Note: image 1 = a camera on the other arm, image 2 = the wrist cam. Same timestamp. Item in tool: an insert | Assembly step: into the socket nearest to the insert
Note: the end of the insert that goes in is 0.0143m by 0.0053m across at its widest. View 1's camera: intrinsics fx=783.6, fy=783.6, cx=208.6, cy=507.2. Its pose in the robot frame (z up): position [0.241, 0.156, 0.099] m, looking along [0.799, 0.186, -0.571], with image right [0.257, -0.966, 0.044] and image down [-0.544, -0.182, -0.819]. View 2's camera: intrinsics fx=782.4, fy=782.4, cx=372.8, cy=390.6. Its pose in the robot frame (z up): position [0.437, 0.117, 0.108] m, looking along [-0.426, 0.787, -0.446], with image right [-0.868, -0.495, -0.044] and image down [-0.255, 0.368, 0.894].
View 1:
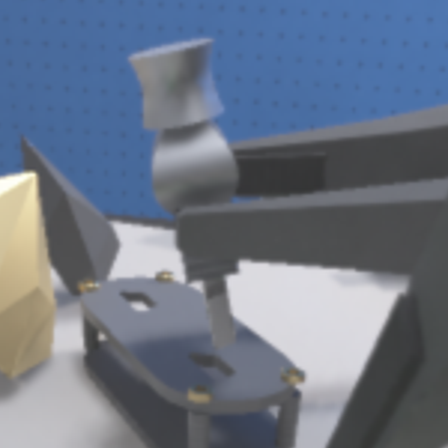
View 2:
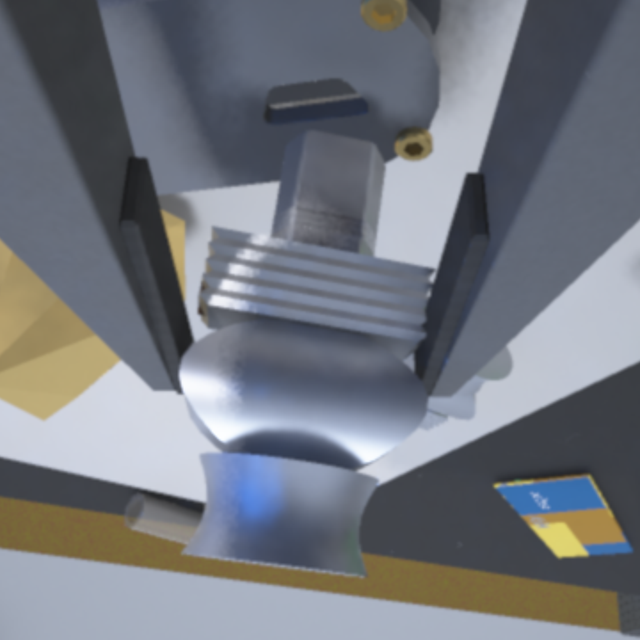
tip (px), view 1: x=223, y=336
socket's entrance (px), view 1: x=213, y=365
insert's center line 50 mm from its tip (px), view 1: x=178, y=90
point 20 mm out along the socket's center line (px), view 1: x=218, y=281
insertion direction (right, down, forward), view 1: [-0.04, 0.82, 0.57]
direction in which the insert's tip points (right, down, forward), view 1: [0.18, 0.82, 0.54]
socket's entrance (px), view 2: x=311, y=101
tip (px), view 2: x=338, y=145
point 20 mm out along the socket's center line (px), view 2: x=299, y=211
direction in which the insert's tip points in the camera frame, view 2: [0.12, -0.96, 0.24]
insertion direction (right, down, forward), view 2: [0.04, -0.89, 0.45]
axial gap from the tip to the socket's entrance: 9 mm
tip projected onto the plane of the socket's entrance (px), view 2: x=342, y=98
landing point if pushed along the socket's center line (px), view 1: x=221, y=372
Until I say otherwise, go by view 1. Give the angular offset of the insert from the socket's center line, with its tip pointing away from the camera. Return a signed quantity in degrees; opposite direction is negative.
-0.9
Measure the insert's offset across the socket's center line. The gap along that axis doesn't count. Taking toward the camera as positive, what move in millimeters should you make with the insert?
-4 mm
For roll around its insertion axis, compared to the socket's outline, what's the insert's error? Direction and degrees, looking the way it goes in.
Clockwise 23.4°
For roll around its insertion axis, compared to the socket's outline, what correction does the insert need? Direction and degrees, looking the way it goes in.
Counterclockwise 23.4°
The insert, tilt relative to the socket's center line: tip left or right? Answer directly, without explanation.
right
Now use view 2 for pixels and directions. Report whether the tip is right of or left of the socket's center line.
right
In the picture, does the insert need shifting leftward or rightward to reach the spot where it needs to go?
It needs shifting leftward.
